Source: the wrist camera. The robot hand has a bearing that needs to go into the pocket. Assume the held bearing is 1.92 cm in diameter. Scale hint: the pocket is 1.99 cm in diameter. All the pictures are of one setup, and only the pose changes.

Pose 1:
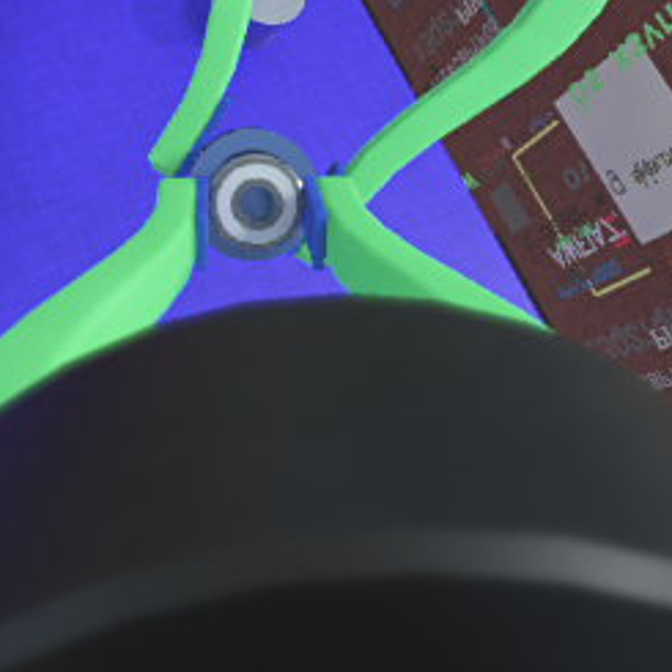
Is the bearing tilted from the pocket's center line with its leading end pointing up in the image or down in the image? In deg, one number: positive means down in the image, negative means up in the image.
0
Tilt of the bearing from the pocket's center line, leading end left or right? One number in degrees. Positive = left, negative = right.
0
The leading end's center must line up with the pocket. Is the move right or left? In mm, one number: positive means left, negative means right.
0.0
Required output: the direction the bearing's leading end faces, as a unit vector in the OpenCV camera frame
[-0.02, -0.02, 1.00]

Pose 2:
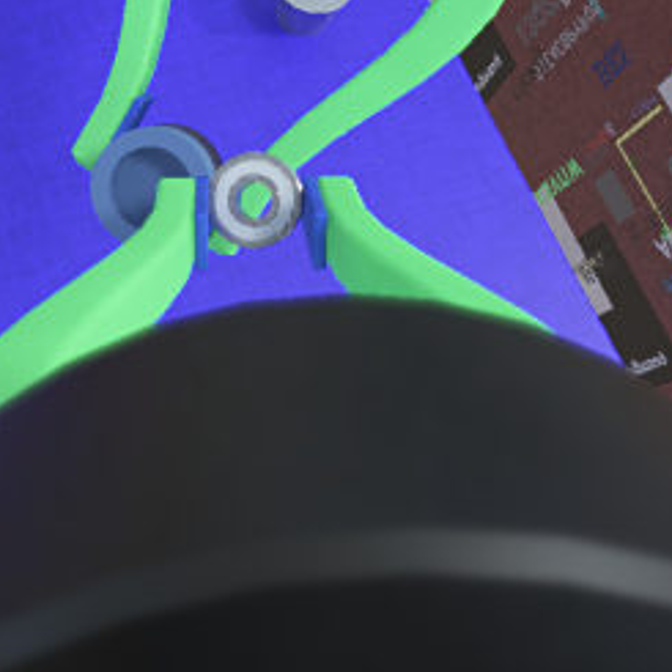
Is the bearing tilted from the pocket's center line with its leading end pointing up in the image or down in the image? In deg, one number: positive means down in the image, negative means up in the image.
7
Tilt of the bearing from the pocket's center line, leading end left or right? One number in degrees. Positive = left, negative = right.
0
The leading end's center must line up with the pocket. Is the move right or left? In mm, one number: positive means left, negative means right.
27.8
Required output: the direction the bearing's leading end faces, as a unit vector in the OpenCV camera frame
[0.14, 0.08, 0.99]

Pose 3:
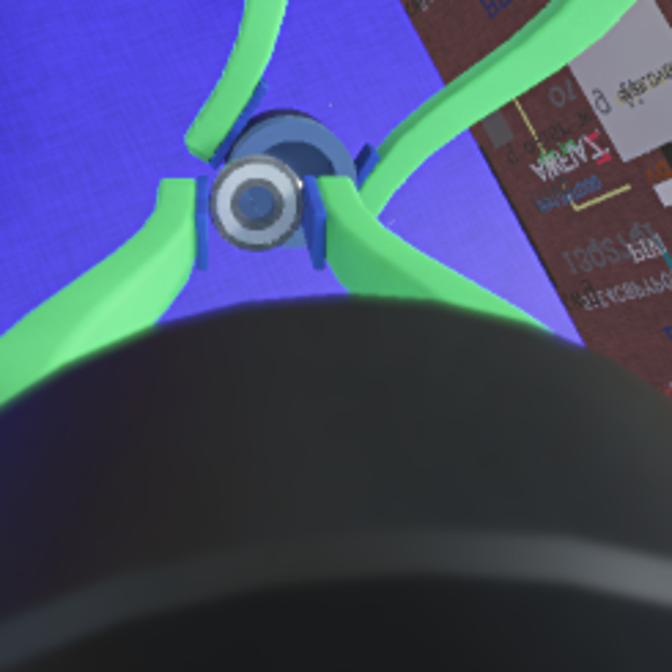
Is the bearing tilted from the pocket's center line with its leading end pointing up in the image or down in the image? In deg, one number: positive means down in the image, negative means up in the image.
6
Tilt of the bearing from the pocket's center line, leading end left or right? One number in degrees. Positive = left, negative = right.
-2
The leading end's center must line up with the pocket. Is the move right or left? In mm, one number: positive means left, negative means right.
-9.2
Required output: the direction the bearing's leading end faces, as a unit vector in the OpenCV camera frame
[-0.02, -0.02, 1.00]

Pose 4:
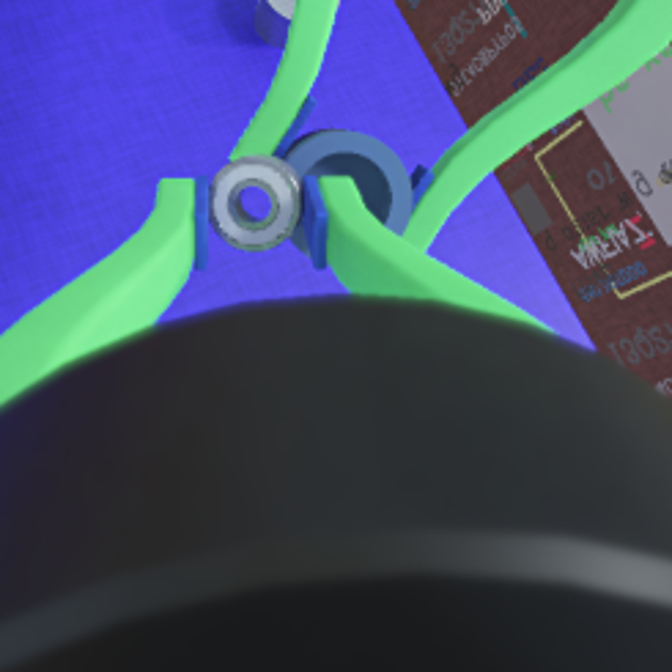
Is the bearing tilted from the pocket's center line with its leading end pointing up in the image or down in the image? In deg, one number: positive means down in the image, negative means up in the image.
-1
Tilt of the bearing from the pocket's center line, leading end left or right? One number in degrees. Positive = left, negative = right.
-12
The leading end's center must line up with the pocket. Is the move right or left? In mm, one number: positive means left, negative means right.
-17.9
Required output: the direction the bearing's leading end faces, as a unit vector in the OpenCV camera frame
[0.19, -0.04, 0.98]

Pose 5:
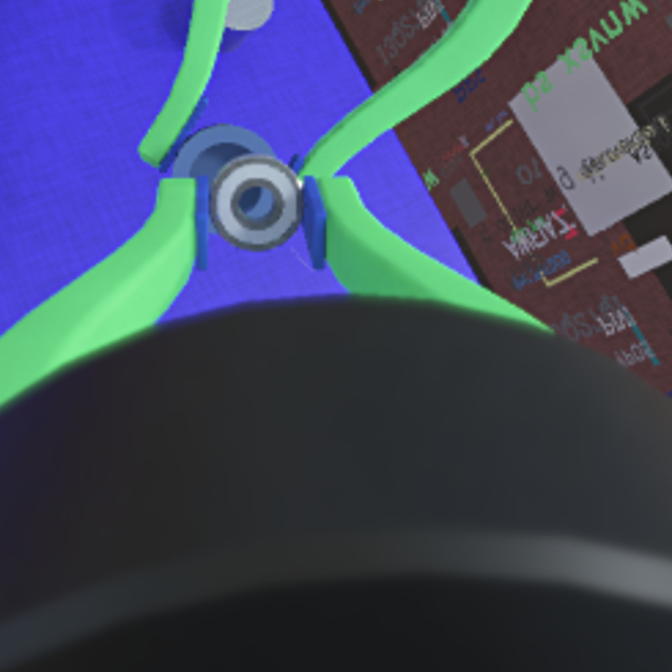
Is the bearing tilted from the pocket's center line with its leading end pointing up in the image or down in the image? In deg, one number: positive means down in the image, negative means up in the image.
0
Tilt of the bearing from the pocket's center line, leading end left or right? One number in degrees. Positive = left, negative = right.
-2
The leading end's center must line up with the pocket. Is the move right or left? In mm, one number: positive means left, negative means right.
3.6
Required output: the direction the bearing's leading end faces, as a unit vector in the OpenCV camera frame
[-0.02, -0.02, 1.00]

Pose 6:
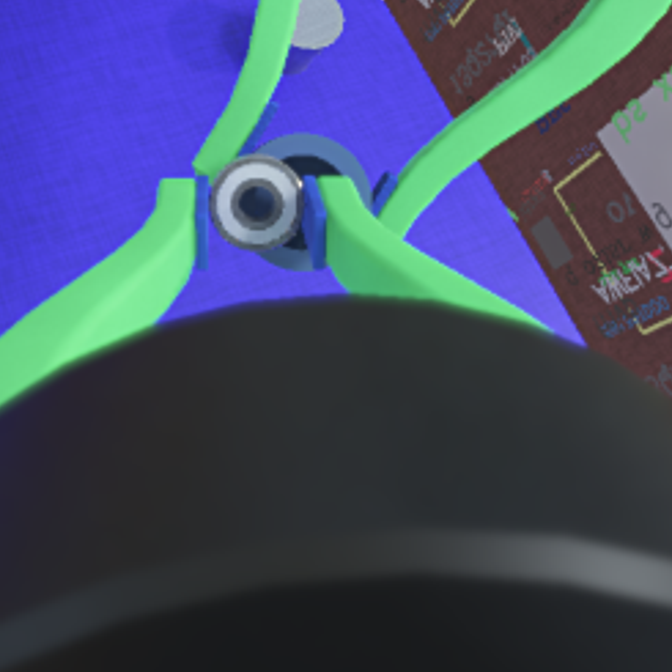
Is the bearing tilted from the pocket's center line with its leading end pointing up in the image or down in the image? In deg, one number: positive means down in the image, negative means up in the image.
-2
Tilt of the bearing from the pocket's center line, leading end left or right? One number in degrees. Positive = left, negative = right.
2
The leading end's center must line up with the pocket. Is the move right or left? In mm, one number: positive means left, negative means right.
-9.8
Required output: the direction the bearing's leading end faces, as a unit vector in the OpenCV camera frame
[-0.02, -0.02, 1.00]

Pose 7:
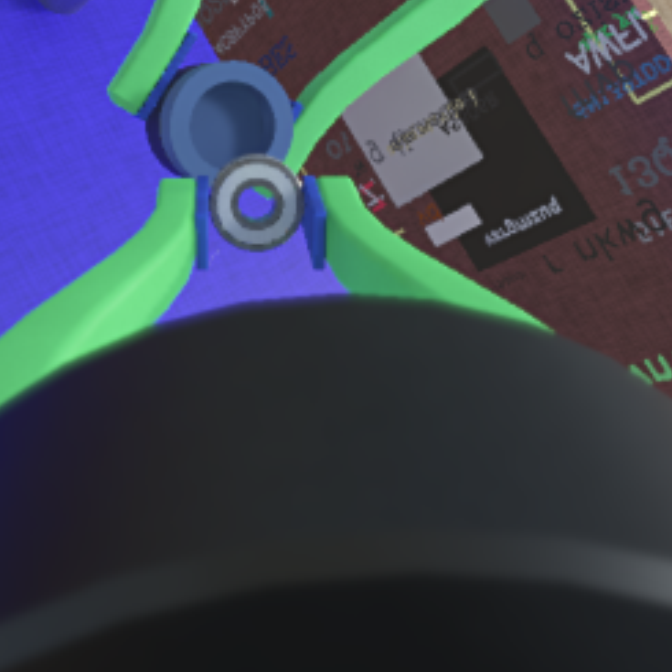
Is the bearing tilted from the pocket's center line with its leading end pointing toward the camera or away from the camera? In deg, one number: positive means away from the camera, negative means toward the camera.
17
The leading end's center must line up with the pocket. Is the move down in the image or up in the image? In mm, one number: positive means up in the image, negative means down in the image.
14.3
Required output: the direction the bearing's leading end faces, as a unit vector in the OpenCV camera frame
[-0.02, -0.02, 1.00]

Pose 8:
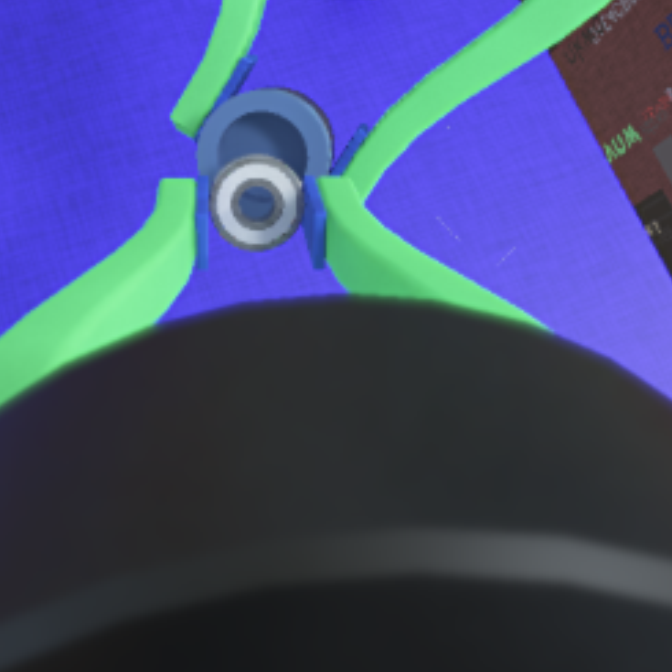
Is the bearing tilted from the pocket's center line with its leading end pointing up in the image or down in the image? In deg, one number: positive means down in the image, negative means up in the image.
3
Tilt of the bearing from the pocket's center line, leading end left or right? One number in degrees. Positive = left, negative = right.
11
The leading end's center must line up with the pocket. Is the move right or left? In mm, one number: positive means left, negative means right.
-0.1
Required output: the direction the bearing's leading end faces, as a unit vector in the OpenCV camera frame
[-0.02, -0.02, 1.00]
